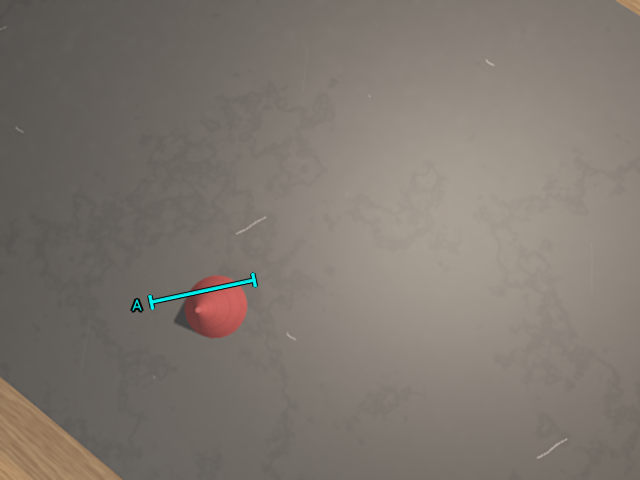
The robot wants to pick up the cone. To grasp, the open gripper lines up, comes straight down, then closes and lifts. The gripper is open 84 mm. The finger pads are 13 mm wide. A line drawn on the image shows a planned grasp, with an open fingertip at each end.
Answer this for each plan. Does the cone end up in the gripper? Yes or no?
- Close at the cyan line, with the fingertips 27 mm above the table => No
